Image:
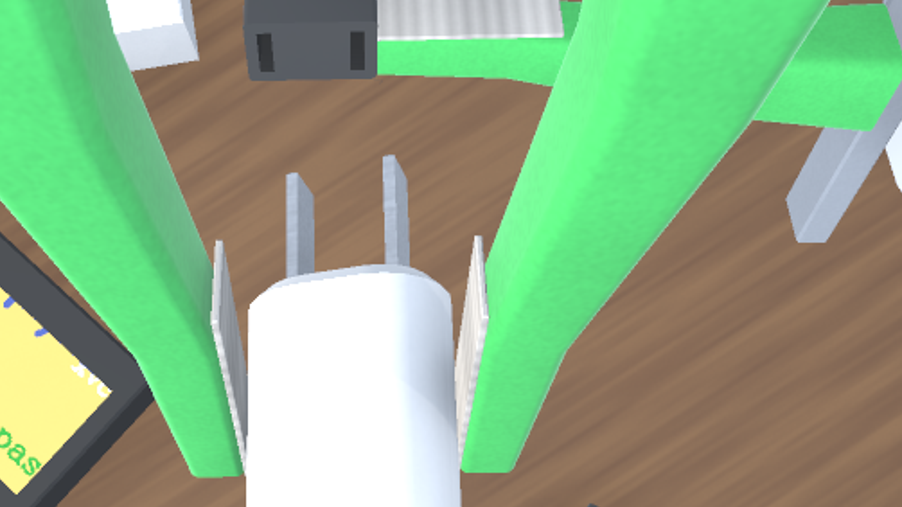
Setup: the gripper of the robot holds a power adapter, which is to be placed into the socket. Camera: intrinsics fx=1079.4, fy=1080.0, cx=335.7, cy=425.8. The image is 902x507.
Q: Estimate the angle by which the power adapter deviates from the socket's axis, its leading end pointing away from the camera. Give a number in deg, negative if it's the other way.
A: -10.2
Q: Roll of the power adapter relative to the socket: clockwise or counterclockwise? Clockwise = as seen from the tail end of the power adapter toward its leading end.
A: Counterclockwise
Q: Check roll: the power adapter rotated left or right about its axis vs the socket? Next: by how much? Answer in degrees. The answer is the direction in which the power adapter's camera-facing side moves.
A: 17.0 degrees left
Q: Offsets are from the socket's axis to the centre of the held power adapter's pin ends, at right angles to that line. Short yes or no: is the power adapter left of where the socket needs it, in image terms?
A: No
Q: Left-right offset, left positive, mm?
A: -4.6 mm
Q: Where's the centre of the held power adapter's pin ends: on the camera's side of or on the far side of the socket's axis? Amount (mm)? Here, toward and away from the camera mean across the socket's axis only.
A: 0.4 mm to the camera's side
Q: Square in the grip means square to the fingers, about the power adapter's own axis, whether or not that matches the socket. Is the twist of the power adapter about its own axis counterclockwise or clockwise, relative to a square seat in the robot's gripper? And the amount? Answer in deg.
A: 17.0 degrees counterclockwise
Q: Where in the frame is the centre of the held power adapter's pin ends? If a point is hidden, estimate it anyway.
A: (346, 174)
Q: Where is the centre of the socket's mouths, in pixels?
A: (311, 52)
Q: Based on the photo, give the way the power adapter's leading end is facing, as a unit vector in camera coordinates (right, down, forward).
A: [-0.01, -0.95, 0.30]
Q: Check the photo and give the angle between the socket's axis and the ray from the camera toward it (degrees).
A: 43.3
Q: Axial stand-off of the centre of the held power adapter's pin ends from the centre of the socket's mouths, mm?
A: 22.1 mm
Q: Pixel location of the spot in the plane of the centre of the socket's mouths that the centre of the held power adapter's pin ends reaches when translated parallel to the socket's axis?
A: (345, 49)
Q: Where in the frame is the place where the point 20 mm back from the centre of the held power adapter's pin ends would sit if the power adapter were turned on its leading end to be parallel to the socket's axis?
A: (348, 304)
